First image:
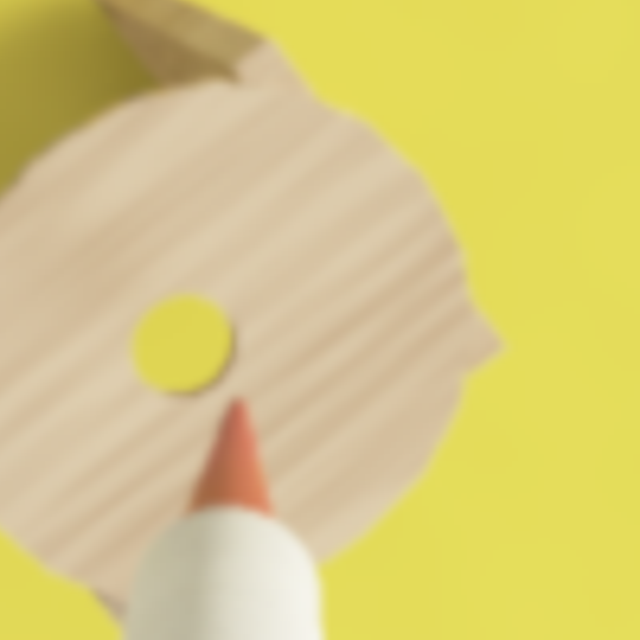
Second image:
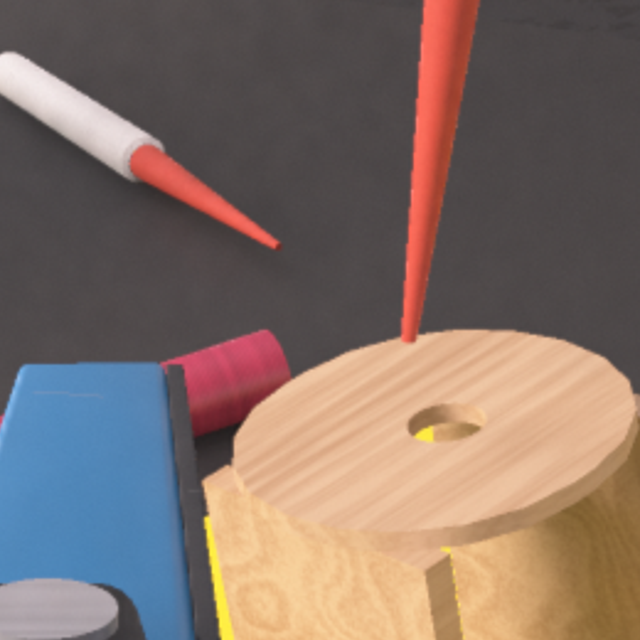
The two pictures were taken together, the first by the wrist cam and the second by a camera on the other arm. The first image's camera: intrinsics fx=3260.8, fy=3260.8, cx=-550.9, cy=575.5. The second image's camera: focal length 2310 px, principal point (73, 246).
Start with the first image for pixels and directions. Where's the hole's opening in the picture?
(184, 346)

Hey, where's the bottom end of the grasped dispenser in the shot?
(237, 407)

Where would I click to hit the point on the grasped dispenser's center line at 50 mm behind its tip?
(224, 588)

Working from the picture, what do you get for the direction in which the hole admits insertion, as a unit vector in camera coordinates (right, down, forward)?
[0.00, -0.27, 0.96]

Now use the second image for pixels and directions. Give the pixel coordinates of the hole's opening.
(446, 422)

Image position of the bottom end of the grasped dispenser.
(408, 340)

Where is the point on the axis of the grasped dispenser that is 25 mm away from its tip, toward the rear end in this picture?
(443, 66)

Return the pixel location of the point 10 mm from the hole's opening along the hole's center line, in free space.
(431, 318)

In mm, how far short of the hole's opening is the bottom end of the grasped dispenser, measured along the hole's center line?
7.1 mm

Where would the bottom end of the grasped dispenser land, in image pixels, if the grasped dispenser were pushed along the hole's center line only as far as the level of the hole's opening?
(420, 413)

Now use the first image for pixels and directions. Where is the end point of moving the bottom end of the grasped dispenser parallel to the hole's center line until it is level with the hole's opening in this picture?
(211, 383)

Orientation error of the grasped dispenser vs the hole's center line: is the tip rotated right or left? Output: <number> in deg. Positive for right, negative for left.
14

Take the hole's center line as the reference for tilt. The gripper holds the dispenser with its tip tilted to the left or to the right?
The tip is tilted to the right.

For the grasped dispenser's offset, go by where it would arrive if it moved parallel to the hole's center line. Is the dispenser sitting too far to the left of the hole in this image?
No

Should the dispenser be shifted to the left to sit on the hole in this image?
Yes

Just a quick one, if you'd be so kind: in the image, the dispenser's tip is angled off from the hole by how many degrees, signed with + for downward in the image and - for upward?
+2°

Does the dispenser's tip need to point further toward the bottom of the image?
No

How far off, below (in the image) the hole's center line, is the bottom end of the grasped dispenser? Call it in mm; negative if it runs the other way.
2.4

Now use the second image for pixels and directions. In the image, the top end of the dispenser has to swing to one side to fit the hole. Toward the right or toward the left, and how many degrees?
Toward the left, 14°

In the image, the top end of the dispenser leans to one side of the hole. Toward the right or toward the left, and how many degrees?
Toward the right, 14°
